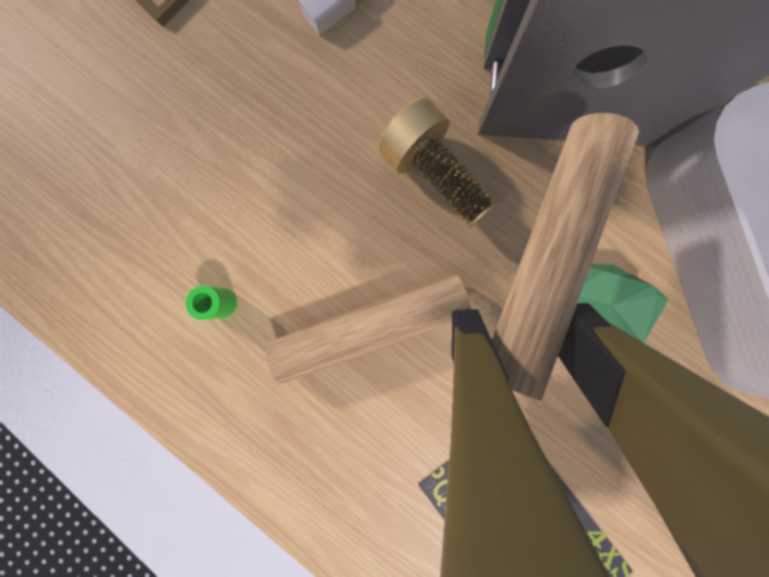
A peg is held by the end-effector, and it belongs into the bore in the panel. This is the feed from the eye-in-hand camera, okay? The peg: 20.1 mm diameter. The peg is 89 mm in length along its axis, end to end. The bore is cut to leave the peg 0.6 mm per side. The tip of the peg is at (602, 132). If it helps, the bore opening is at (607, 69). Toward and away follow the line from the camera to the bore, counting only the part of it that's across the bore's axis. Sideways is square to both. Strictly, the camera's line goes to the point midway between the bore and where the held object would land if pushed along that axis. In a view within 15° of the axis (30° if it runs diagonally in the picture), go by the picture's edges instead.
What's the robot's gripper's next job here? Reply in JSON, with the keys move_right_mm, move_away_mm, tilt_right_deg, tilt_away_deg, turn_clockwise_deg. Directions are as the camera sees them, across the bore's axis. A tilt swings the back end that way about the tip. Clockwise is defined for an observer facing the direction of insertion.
{"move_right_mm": 0.0, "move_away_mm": -0.1, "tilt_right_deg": 13, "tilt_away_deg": 8, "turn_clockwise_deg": 0}
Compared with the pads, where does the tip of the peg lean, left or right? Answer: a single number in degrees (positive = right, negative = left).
24
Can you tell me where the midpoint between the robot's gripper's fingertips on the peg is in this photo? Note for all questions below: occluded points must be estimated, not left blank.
(517, 330)
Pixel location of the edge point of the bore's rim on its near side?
(608, 47)
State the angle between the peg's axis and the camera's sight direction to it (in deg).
57°
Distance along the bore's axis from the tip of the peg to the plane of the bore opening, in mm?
21.7 mm
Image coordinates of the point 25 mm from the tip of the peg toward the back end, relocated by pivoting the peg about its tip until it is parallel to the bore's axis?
(597, 206)
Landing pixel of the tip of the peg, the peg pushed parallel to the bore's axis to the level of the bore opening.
(607, 69)
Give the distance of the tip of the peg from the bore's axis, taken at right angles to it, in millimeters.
0.1 mm
